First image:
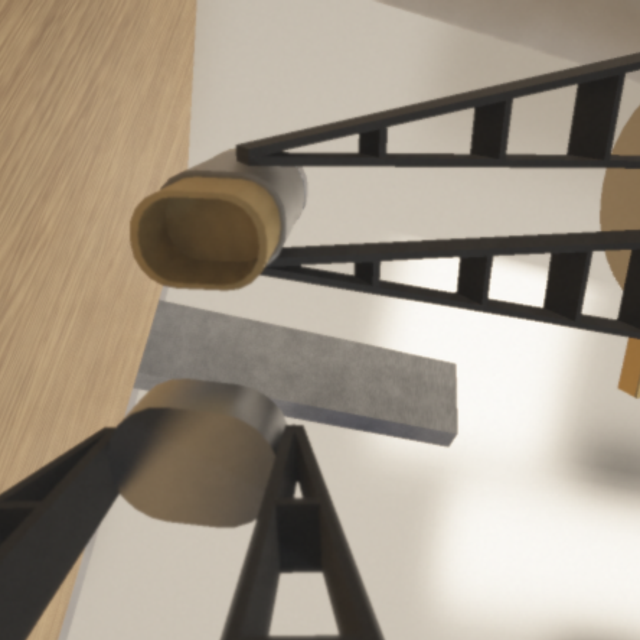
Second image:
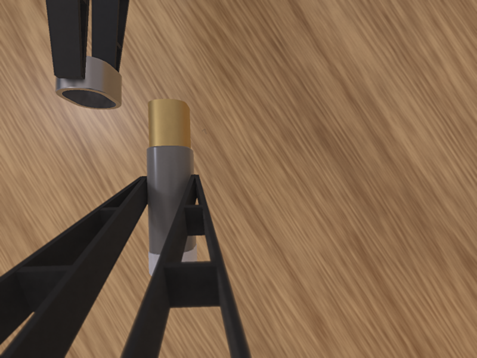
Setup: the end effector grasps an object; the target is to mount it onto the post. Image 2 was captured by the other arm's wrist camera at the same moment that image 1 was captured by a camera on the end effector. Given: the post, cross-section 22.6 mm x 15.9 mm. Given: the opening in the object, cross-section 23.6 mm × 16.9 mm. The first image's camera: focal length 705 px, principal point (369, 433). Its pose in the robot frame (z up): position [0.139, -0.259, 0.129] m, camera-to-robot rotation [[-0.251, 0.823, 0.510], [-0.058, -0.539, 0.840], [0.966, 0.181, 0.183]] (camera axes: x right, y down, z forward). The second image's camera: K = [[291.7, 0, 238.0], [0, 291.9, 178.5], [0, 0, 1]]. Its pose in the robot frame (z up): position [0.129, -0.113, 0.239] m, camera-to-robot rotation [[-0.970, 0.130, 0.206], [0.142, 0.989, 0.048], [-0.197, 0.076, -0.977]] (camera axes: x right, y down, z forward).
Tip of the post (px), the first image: (198, 242)
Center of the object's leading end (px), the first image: (212, 436)
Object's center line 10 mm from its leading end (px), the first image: (198, 461)
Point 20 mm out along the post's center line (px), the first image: (167, 270)
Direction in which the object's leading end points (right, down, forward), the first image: [0.05, -0.42, 0.90]
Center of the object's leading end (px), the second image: (90, 99)
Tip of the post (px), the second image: (169, 106)
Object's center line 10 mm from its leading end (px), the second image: (91, 77)
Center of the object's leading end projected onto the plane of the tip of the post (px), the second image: (90, 108)
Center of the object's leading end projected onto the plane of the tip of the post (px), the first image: (216, 427)
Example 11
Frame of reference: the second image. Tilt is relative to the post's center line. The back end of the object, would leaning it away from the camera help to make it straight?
No
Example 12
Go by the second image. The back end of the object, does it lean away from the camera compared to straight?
Yes
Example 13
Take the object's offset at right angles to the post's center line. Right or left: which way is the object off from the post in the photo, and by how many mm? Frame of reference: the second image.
Left, 32 mm
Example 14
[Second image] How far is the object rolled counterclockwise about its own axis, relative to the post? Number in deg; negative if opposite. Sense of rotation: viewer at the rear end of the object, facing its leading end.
-3.3
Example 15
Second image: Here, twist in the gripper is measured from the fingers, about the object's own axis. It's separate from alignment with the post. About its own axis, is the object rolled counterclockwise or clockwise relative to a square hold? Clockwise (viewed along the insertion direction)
Clockwise
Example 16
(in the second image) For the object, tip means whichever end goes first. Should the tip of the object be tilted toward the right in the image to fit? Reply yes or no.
yes
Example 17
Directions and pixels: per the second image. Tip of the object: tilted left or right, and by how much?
Left by 1.8°
